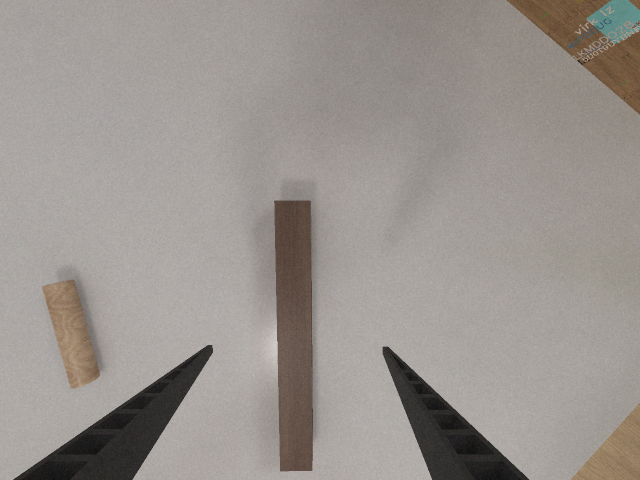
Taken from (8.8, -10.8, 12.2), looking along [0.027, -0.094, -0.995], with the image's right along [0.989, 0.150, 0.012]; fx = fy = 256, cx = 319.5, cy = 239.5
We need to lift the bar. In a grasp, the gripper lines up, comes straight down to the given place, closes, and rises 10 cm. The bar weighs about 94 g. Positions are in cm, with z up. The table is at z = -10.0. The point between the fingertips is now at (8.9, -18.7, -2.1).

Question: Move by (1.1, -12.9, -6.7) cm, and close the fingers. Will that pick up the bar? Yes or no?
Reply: Yes

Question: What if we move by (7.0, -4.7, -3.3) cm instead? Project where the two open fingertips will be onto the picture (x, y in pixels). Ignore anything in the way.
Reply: (319, 398) and (453, 399)

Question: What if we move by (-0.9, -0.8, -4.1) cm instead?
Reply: (221, 329) and (354, 330)

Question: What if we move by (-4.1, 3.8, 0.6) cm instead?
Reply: (140, 277) and (323, 279)

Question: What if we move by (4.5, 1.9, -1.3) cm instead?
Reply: (296, 319) and (452, 320)

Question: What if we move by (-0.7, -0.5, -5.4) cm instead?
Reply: (229, 318) and (355, 319)

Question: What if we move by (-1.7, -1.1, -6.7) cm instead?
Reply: (223, 316) and (340, 317)

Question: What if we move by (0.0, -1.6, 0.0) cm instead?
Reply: (209, 374) and (378, 374)

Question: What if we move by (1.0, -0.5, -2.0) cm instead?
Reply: (238, 341) and (387, 342)
